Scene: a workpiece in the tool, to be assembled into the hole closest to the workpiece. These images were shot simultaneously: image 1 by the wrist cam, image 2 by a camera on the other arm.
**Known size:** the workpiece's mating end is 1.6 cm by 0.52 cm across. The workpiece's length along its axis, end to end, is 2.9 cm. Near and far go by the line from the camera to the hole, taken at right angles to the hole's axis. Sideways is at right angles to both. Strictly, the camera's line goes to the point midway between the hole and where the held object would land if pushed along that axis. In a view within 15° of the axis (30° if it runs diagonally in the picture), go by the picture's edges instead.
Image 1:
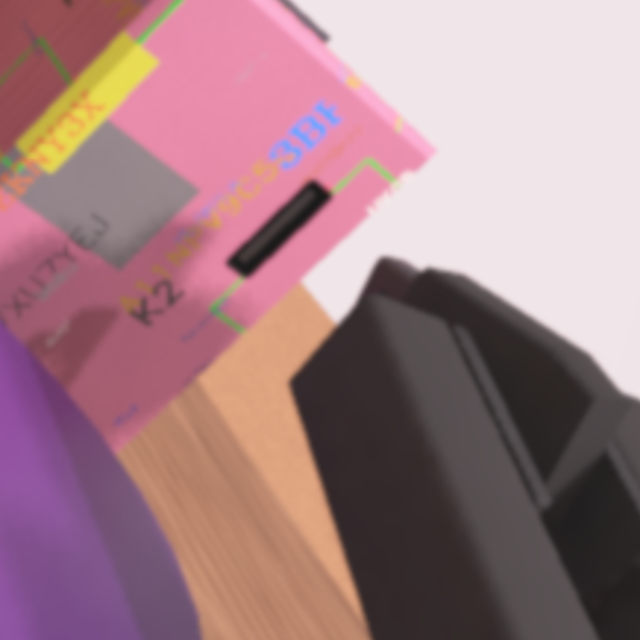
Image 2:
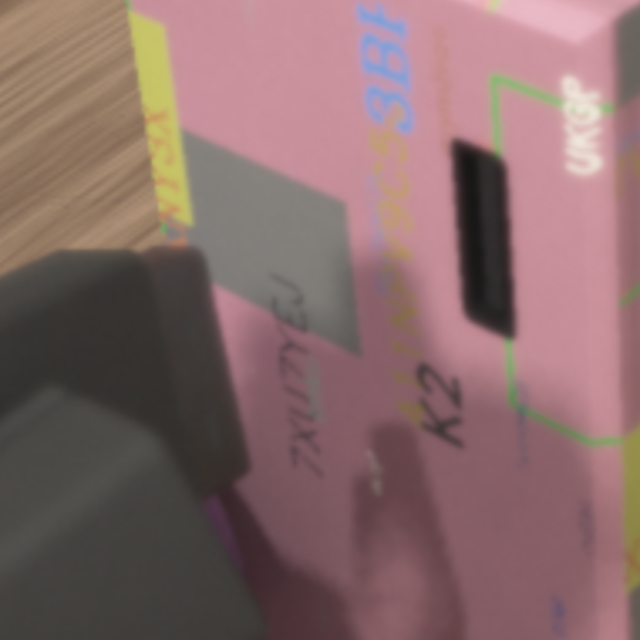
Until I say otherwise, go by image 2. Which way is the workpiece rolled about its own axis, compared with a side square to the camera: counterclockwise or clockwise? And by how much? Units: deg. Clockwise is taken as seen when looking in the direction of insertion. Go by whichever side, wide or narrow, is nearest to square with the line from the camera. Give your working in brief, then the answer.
Across its tip, its midline runs from (175, 244) to (226, 472)
Square to the camera, that would run from (142, 253) to (260, 466)
So it's rolled about 23° clockwise
So: clockwise, 23°
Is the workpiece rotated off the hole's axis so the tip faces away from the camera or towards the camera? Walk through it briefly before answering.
If it were straight, the workpiece would be seen about 60° from end-on
It's seen about 47° from end-on
Its rear end leans 60 - 47 = 13° towards the camera, so its tip points away from the camera
So: away
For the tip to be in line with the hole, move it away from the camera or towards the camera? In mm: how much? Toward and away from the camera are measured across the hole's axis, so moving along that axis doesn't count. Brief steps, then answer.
Image 2: tip at (201, 360), hole at (484, 241)
Image 1: tip at (361, 316), hole at (279, 229)
Let g be the gap along the axis, d the offset away from image 2's camera, and s the offset downward in image 2
s ≈ -4.1 mm
In image 2 it looks 19.7 mm out along the axis: 0.8 g + 0.6 d + 0.01 s = 19.7
In image 1 it looks 13.3 mm out along the axis: 0.7 g - 0.42 d + 0.58 s = 13.3
Solving: g = 23.4 mm, d = 1.7 mm
So: towards, 1.7 mm
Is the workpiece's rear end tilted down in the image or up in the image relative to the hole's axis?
up
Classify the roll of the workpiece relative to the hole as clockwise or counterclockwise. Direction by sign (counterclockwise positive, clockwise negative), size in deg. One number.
+17
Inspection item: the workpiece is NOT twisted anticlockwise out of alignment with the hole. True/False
False
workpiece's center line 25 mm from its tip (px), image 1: (537, 444)
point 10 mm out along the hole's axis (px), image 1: (315, 274)
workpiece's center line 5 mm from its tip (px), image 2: (150, 388)
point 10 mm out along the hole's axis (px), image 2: (389, 307)
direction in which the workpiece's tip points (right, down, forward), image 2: [0.50, -0.29, 0.82]
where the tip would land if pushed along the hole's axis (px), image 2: (440, 201)
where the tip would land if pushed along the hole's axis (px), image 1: (271, 205)
